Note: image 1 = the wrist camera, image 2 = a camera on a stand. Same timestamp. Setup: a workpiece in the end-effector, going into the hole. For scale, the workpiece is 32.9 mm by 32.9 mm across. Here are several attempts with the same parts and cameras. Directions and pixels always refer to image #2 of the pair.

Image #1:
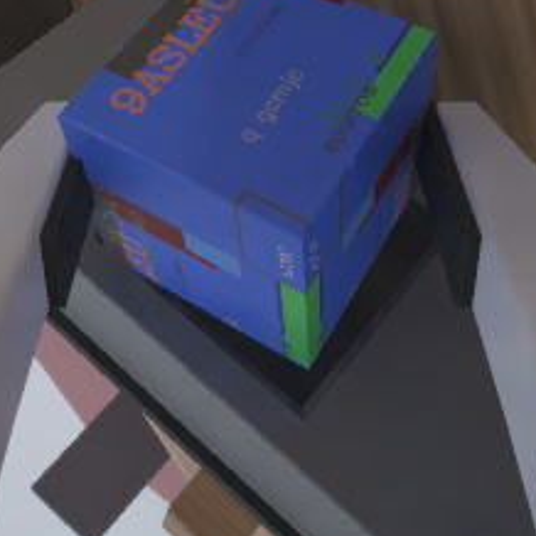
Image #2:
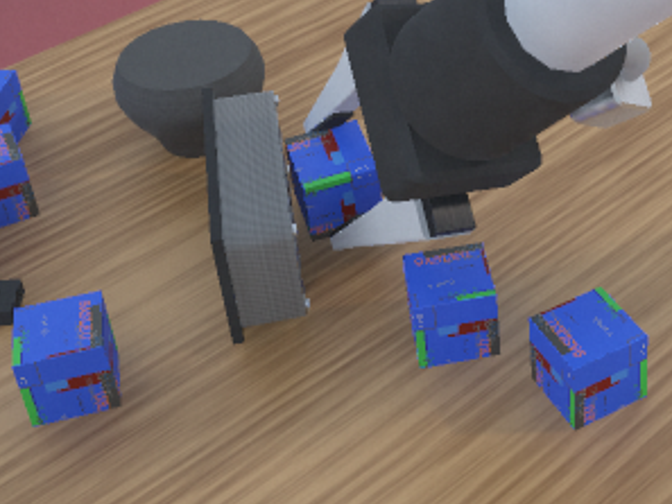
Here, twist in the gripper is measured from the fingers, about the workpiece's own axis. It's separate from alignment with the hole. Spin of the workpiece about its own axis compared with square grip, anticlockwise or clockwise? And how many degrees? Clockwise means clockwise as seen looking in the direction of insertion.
clockwise, 32°

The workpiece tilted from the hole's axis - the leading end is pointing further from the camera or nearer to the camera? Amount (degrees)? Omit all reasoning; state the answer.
nearer, 5°

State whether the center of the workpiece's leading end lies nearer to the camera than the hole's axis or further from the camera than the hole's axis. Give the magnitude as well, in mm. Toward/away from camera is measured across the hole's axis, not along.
0 mm
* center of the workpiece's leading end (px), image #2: [298, 190]
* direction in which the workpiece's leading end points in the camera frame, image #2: [-0.92, 0.26, -0.30]

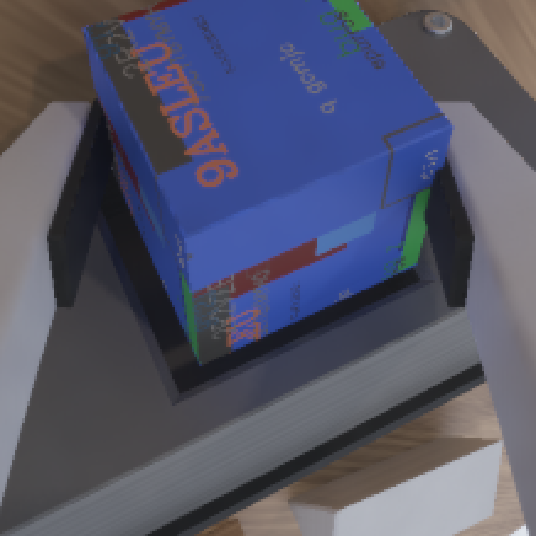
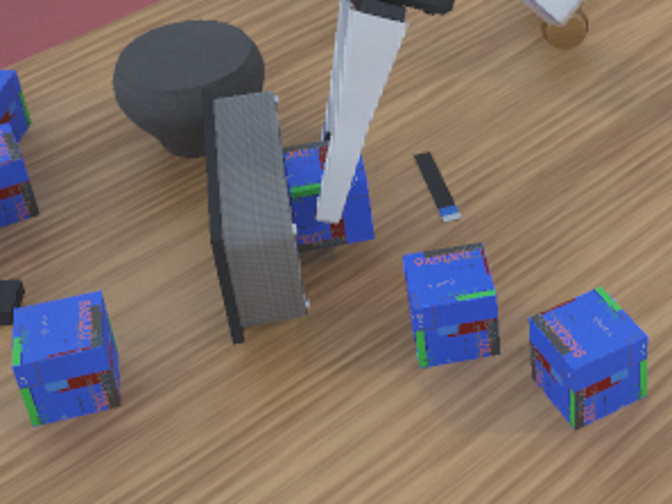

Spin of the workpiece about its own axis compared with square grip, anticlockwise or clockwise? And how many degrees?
anticlockwise, 26°

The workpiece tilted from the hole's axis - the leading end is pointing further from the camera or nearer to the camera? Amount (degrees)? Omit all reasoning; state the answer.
0°

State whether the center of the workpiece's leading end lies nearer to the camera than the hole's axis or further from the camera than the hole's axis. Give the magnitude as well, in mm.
nearer, 2 mm
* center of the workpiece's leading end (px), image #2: [290, 199]
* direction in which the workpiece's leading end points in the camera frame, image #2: [-0.97, 0.16, -0.20]

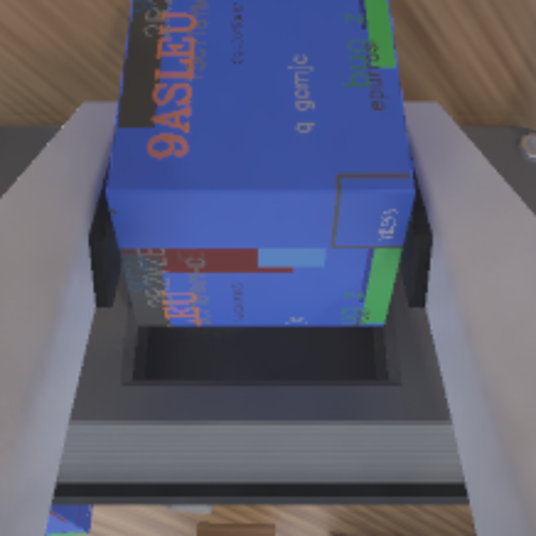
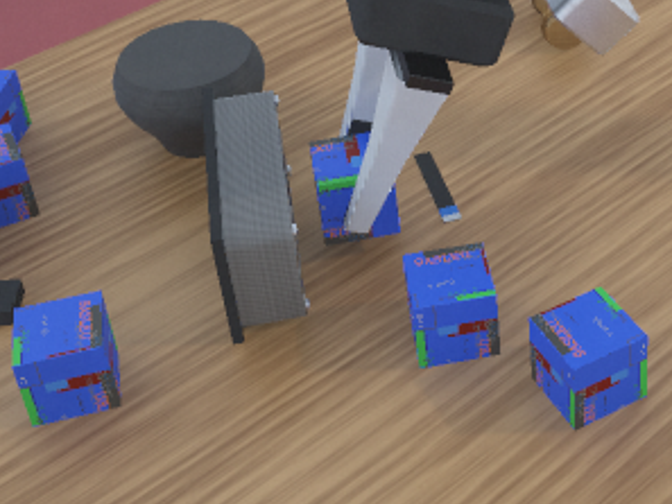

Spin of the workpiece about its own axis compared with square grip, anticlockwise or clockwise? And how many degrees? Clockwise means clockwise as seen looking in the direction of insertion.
0°

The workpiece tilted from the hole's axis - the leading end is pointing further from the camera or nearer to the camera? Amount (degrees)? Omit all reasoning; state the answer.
0°

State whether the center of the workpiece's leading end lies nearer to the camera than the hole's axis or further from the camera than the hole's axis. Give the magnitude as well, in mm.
0 mm
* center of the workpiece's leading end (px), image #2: [317, 193]
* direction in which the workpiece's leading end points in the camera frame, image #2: [-0.97, 0.16, -0.20]

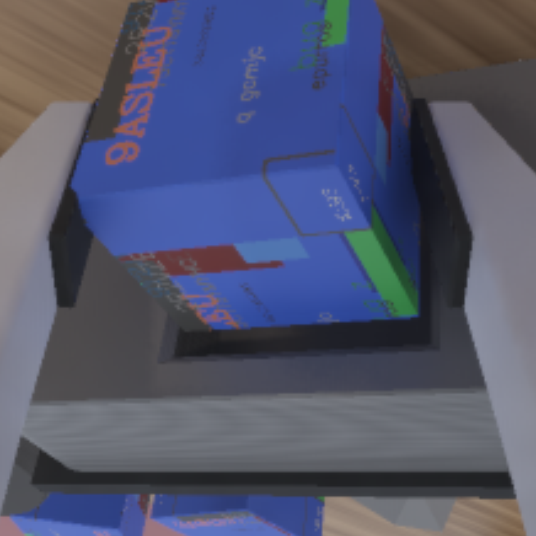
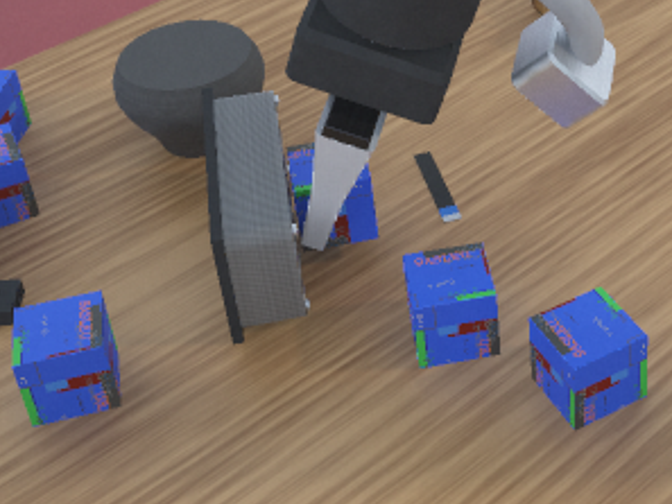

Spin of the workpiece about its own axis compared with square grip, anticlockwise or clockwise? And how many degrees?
clockwise, 8°

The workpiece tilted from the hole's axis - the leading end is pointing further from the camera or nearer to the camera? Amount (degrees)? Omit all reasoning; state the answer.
0°

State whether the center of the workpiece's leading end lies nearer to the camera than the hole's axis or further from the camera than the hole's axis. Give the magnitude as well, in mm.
nearer, 1 mm
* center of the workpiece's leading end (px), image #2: [294, 199]
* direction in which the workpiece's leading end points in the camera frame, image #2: [-0.97, 0.16, -0.20]

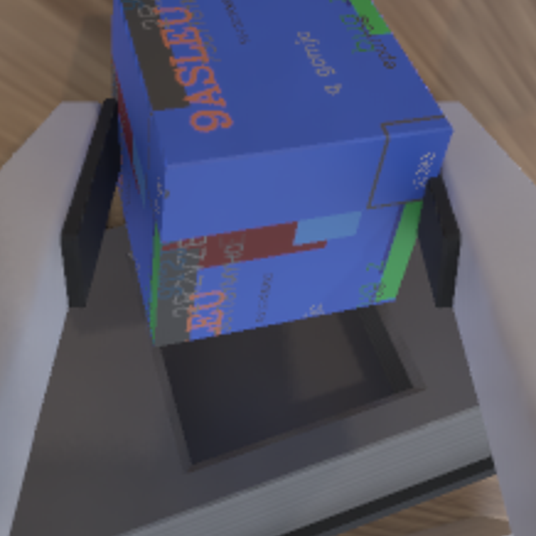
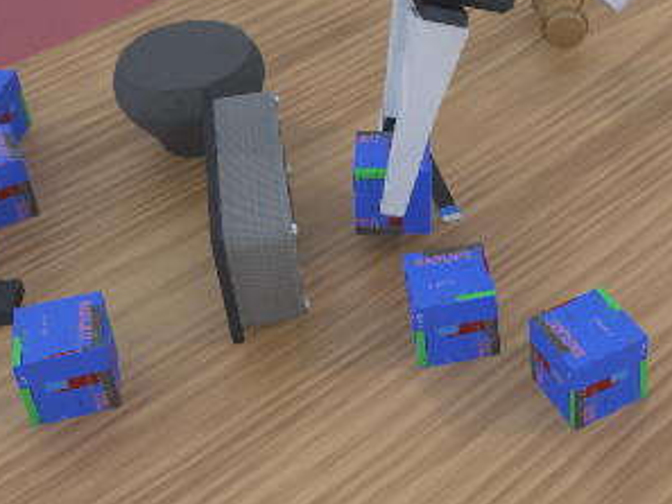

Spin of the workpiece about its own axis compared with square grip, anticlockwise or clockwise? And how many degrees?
anticlockwise, 17°

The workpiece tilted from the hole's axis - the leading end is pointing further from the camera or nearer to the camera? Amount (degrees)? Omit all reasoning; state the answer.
further, 5°

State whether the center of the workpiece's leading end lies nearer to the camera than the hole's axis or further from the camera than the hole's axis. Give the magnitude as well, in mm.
further, 2 mm
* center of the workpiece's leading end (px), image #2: [355, 182]
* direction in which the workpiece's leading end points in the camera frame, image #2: [-0.99, 0.01, -0.11]

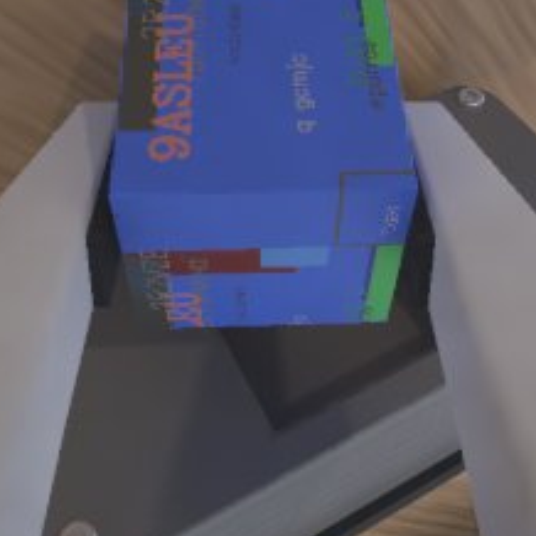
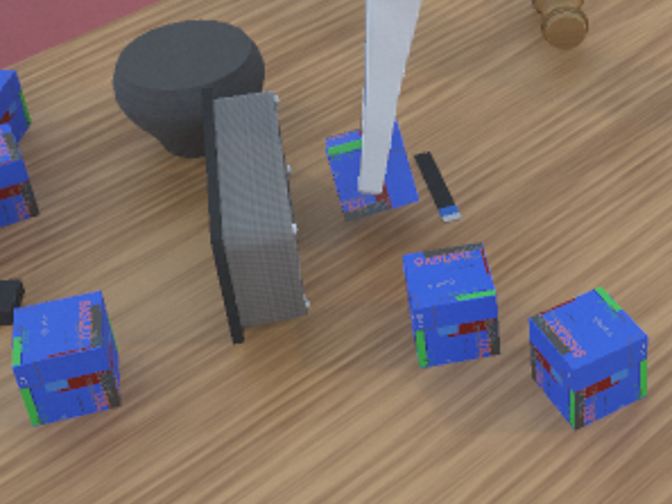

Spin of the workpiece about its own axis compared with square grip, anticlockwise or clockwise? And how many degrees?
anticlockwise, 2°

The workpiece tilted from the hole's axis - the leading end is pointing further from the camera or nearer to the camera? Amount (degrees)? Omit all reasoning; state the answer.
further, 4°

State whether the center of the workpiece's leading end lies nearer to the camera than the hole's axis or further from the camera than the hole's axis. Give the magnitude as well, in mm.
further, 8 mm
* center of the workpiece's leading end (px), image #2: [335, 178]
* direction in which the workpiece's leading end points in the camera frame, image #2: [-0.95, 0.26, -0.14]
